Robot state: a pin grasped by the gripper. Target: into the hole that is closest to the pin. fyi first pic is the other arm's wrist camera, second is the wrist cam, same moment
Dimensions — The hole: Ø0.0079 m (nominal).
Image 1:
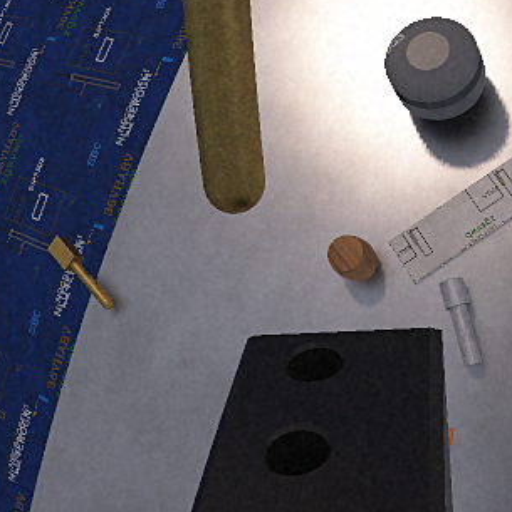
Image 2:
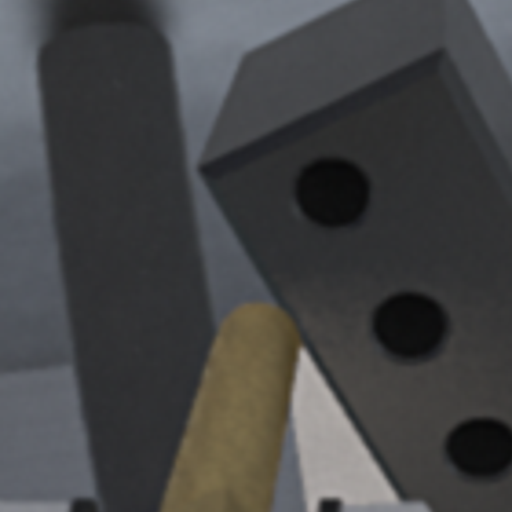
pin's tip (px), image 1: [237, 211]
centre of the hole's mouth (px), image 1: [314, 361]
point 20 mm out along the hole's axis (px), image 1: [291, 233]
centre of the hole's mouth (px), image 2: [331, 195]
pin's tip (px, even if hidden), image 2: [262, 328]
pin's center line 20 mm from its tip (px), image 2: [239, 422]
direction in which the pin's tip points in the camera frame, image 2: [-0.01, -0.14, 0.99]
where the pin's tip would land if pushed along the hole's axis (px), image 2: [286, 227]
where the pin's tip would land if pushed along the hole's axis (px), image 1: [271, 367]
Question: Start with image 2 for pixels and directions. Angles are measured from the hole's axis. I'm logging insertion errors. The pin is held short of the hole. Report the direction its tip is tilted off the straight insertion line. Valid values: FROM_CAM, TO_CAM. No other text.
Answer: FROM_CAM
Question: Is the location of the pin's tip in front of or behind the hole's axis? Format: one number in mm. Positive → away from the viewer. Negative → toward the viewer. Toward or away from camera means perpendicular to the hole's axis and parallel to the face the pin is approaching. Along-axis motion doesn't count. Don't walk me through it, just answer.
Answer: 4.6
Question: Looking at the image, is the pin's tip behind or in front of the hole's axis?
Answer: behind
